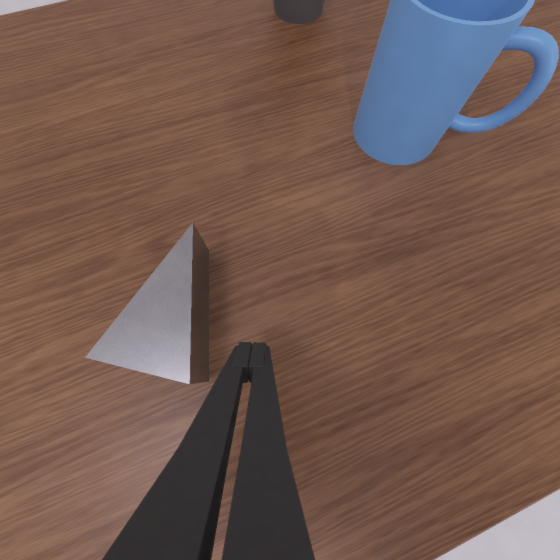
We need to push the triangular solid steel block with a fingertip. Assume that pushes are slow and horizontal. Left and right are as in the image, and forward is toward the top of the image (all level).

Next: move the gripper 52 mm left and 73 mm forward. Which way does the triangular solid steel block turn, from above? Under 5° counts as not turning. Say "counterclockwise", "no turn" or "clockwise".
counterclockwise

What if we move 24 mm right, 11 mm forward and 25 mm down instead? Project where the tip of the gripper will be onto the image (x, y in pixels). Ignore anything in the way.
[296, 334]
